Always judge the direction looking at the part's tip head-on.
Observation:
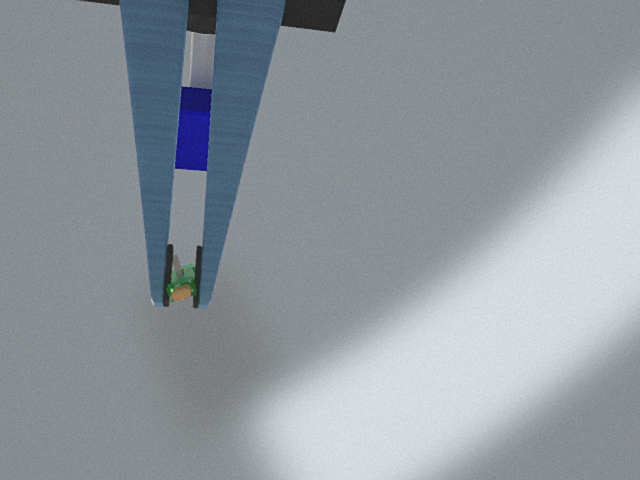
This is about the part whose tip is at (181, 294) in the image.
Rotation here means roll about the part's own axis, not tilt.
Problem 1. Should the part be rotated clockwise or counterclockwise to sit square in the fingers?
Clockwise
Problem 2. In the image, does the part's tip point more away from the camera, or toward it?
Toward
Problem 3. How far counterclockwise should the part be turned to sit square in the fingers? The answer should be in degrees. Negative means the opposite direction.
-20
